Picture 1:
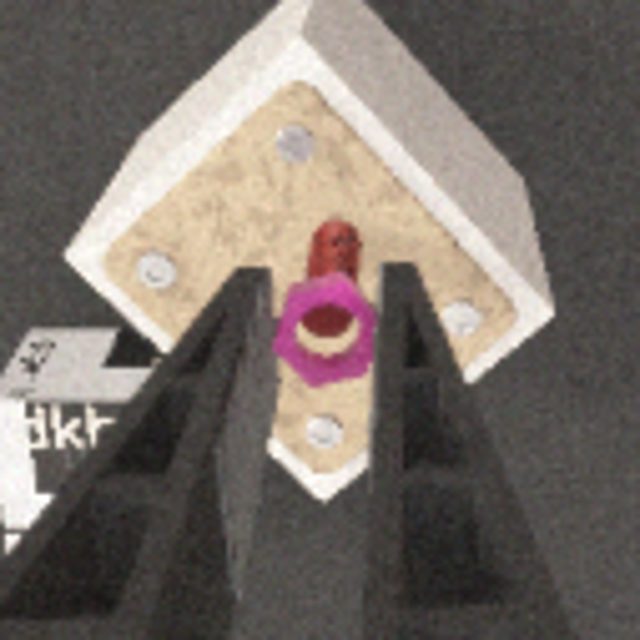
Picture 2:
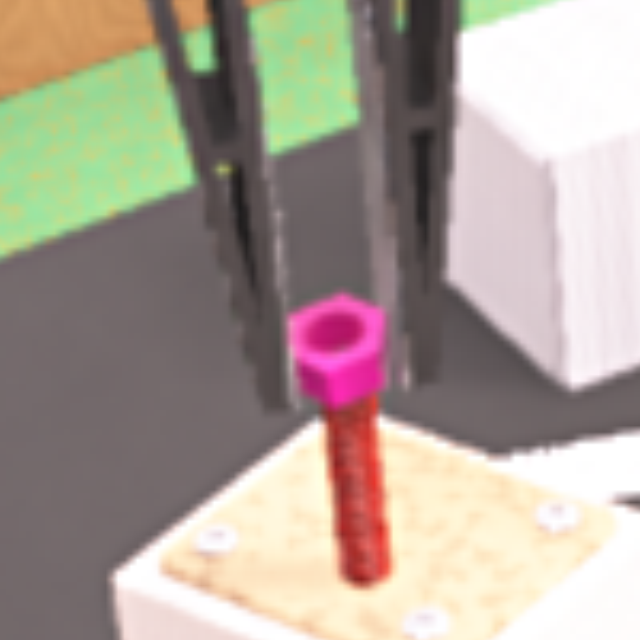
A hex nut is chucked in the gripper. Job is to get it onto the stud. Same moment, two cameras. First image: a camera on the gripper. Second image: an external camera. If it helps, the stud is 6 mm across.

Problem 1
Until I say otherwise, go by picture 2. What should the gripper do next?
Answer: Swing the hex nut's tail end 4.0 deg right and 8.7 deg away from the camera, pivoting on its leading end. Then slide it straight on.
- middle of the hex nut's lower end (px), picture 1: (327, 323)
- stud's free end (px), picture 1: (326, 313)
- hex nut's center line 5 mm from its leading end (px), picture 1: (328, 335)
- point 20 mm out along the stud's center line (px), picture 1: (314, 395)
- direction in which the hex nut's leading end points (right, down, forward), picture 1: [-0.10, -0.30, 0.95]
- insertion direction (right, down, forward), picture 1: [-0.01, -0.43, 0.90]
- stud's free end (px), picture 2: (346, 393)
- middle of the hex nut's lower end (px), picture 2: (342, 371)
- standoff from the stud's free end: 2.7 mm
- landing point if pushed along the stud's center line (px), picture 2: (344, 394)
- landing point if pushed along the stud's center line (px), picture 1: (328, 313)
